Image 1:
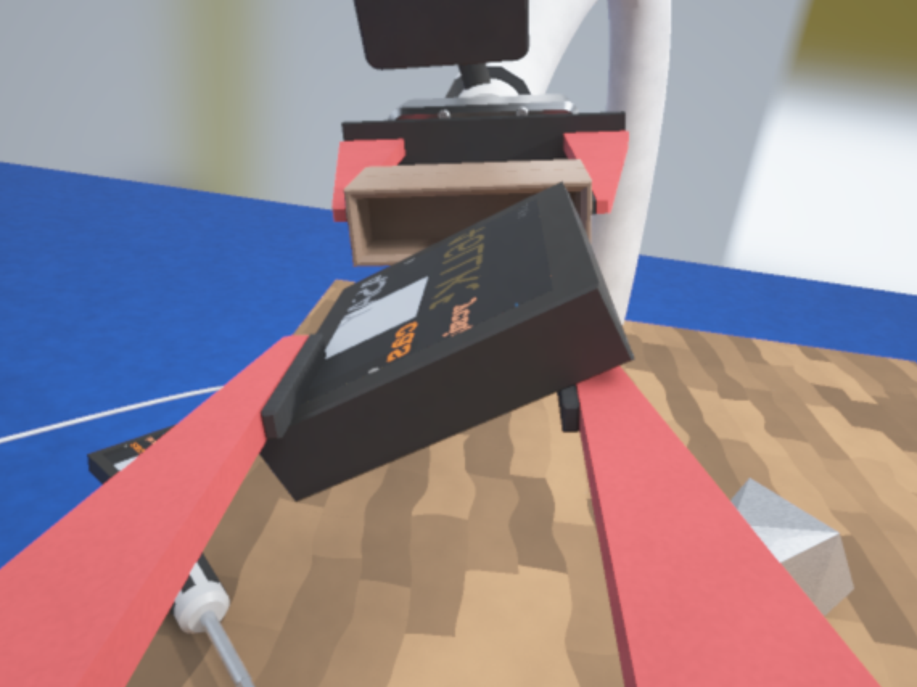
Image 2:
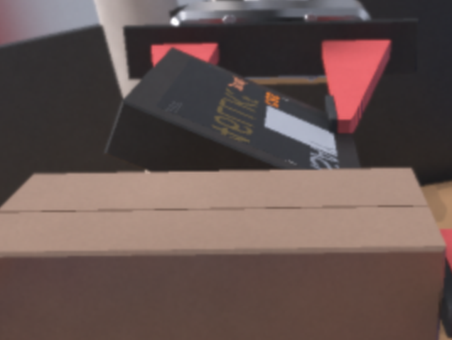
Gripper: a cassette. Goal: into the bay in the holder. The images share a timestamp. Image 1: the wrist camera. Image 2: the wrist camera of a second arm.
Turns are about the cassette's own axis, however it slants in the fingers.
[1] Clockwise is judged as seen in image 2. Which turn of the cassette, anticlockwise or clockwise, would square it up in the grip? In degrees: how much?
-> 25 deg anticlockwise
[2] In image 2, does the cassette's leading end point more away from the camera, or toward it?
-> Toward
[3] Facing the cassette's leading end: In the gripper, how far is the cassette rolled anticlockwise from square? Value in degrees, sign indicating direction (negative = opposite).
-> -25
